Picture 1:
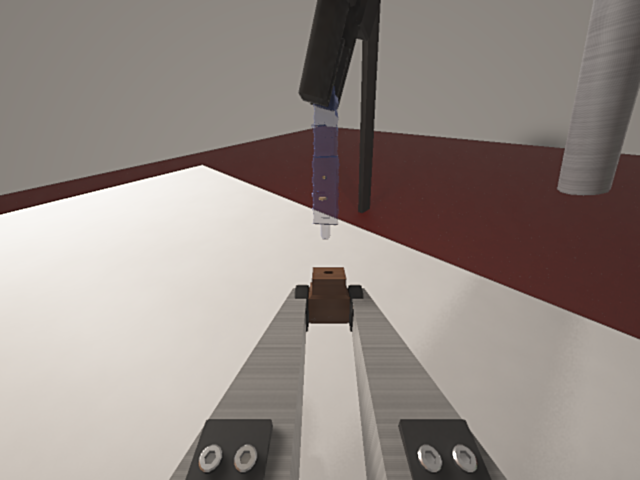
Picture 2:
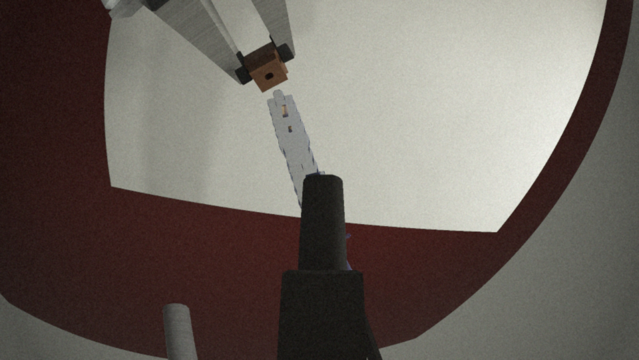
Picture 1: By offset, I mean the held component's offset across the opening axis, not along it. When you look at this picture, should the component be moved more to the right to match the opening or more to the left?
right
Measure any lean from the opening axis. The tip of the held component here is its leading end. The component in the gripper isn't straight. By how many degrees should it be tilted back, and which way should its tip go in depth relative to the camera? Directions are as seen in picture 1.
4°, tip away from the camera
